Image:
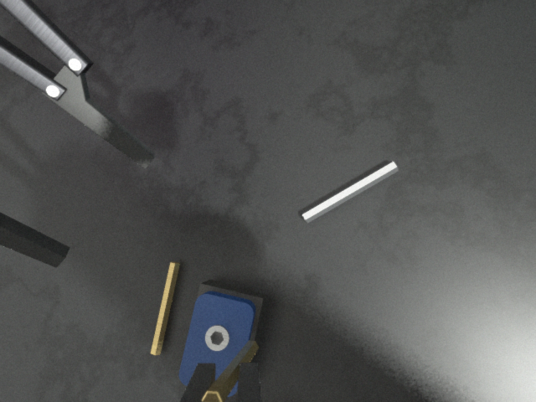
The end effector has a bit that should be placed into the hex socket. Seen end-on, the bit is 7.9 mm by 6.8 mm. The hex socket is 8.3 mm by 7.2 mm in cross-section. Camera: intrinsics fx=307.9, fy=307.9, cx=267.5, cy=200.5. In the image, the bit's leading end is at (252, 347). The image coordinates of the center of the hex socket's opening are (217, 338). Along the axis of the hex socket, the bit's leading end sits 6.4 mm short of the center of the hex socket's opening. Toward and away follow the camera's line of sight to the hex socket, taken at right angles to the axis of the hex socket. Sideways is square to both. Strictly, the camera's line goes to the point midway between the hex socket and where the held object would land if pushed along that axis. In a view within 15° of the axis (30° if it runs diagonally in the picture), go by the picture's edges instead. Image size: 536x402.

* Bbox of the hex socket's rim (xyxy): [210, 331, 223, 345]
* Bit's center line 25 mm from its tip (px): (240, 362)
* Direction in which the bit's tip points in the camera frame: [0.17, 0.16, 0.97]
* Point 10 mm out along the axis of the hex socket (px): (212, 343)
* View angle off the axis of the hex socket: 21 degrees
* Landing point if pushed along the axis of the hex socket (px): (253, 343)
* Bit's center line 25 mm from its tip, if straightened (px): (245, 364)
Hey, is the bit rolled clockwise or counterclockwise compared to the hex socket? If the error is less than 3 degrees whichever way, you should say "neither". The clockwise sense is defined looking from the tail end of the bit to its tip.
Counterclockwise
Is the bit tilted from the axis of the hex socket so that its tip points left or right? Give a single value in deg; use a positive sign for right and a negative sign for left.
5
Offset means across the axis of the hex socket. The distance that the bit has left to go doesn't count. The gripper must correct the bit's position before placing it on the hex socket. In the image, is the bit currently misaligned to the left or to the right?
To the right
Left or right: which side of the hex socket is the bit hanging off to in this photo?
right
